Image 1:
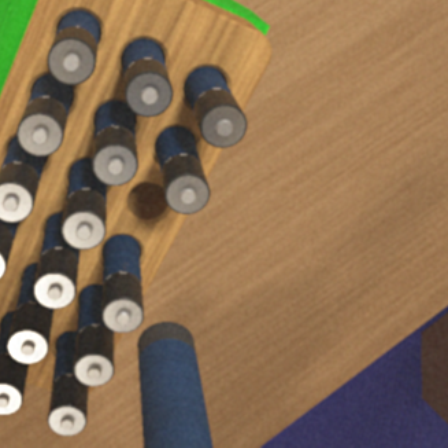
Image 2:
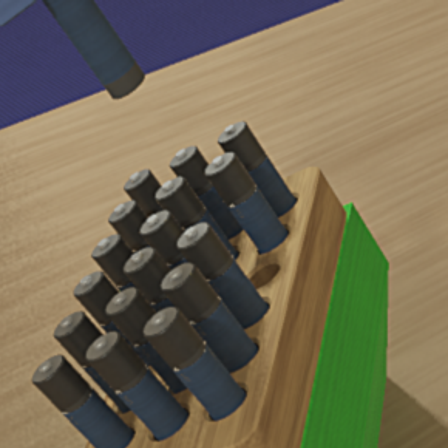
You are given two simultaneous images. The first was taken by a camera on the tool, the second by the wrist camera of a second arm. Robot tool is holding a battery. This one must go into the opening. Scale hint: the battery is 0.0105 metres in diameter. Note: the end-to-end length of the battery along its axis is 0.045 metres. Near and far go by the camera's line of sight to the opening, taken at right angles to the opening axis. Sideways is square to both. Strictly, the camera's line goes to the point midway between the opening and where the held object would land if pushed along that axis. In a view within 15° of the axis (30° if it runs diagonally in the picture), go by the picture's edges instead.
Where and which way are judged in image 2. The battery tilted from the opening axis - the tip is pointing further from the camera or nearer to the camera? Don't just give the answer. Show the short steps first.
If it were straight, the battery would be seen about 76° from end-on
It's seen about 74° from end-on
Its back end leans 76 - 74 = 2° nearer to the camera, so its tip points further from the camera
So: Further
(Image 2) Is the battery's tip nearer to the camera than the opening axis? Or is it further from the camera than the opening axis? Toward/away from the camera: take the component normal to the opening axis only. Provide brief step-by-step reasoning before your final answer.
Image 2: tip at [129, 87], opening at [261, 274]
Image 1: tip at [165, 342], opening at [147, 202]
Let g be the gap along the axis, d the offset away from image 2's camera, and s the offset to the right in image 2
s ≈ 0.2 mm
In image 2 it looks 57.9 mm out along the axis: 0.9 g + 0.43 d = 57.9
In image 1 it looks 25.7 mm out along the axis: 0.46 g - 0.89 d + 0.03 s = 25.7
Solving: g = 62.7 mm, d = 3.5 mm
So: Further
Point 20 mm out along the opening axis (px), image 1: [152, 239]
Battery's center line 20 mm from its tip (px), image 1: [176, 435]
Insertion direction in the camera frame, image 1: [-0.01, -0.34, 0.94]
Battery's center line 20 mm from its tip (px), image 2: [80, 18]
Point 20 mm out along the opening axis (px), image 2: [223, 221]
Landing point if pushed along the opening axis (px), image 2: [259, 270]
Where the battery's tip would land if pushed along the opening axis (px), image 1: [147, 191]
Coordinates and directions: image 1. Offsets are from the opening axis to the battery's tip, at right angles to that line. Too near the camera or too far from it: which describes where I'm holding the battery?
Too near the camera.
